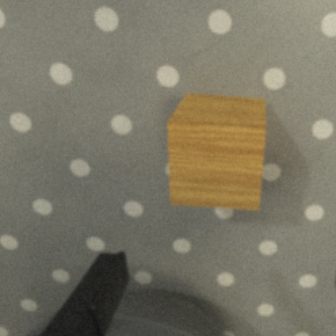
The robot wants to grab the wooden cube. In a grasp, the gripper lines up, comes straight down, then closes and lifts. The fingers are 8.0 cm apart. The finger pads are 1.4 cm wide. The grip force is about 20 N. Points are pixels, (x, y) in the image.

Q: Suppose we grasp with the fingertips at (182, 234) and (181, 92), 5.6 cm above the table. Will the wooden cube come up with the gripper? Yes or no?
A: No
